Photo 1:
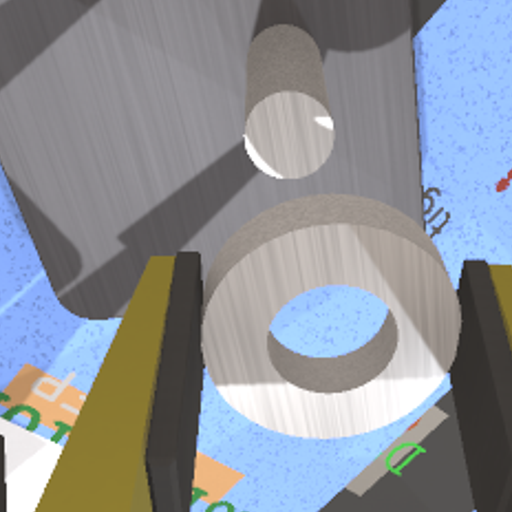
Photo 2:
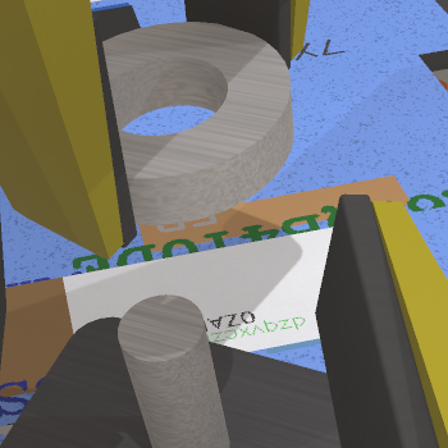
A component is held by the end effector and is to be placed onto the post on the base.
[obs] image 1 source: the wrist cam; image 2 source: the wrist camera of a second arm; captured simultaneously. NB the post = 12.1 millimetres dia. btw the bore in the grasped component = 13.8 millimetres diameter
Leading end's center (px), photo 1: (326, 307)
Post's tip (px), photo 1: (289, 136)
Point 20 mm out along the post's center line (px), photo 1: (294, 204)
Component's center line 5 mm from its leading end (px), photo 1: (331, 333)
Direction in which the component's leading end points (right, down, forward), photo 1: [-0.10, -0.65, 0.75]
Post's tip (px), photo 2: (160, 327)
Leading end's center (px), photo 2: (172, 143)
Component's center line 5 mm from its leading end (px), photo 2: (166, 107)
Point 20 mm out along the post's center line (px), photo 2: (133, 222)
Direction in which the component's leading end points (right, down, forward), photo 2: [0.15, 0.62, 0.77]
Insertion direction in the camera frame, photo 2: [0.17, 0.59, 0.79]
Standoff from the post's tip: 3.2 cm
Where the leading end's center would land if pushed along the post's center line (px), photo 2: (210, 328)
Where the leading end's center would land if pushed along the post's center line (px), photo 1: (312, 180)

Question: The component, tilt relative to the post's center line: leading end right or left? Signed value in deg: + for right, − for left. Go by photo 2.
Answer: -1

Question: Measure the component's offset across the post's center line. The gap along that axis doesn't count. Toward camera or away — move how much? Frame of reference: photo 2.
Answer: 2 mm away from the camera.

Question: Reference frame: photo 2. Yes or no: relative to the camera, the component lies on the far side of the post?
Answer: No

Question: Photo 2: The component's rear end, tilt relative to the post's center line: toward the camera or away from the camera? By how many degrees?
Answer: 1 degree away
